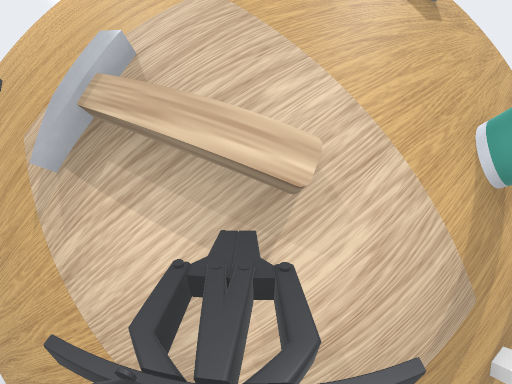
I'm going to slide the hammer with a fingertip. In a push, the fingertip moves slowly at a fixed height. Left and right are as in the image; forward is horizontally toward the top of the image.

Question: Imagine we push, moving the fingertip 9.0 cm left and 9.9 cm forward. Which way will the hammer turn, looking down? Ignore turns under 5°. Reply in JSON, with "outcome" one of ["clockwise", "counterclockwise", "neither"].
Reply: {"outcome": "counterclockwise"}

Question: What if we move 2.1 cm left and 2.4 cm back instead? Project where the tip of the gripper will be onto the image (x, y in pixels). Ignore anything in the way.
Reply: [199, 282]
